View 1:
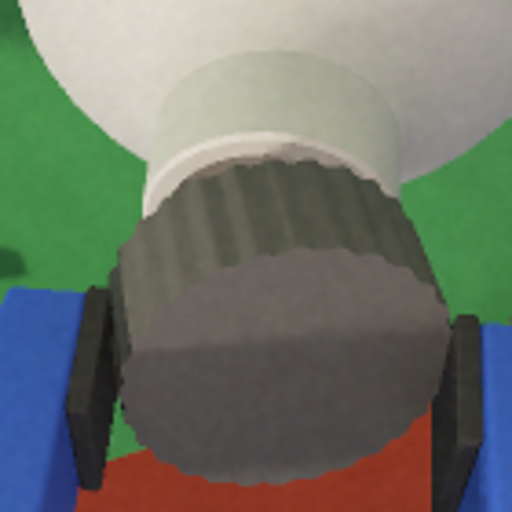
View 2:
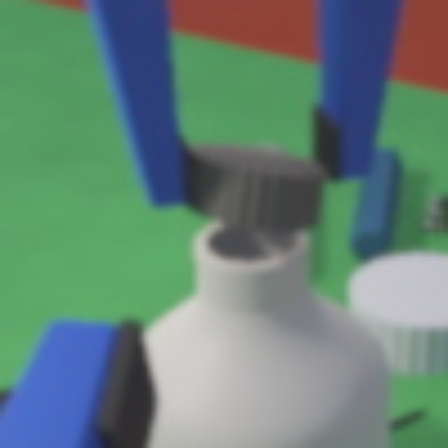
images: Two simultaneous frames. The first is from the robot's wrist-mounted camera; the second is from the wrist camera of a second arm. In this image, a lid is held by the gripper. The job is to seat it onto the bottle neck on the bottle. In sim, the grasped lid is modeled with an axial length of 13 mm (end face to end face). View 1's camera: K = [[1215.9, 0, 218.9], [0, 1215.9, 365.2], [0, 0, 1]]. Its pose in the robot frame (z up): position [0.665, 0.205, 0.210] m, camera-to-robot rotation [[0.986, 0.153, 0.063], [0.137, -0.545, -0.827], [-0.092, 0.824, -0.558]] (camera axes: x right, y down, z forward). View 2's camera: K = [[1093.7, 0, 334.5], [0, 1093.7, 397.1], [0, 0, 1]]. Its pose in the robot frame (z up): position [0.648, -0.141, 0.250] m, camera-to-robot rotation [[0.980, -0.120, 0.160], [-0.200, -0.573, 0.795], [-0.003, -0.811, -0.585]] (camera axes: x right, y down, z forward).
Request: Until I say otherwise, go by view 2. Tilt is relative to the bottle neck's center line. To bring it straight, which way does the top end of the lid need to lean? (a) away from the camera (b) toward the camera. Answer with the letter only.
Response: b

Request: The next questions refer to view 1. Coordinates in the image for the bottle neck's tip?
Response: [269, 229]

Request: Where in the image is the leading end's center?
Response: [265, 288]

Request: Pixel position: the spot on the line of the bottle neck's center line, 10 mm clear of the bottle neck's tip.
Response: [263, 301]

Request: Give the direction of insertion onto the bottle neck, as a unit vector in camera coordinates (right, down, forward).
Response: [0.09, -0.82, 0.56]

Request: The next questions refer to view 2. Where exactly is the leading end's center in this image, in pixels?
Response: [250, 212]

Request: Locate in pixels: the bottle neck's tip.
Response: [251, 240]

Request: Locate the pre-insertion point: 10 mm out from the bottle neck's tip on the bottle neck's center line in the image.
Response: [249, 204]

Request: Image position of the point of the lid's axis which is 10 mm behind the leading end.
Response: [256, 172]

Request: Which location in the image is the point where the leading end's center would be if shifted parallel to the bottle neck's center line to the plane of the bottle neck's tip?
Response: [252, 241]

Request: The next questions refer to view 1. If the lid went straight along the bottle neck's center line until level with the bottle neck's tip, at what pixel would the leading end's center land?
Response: [270, 232]
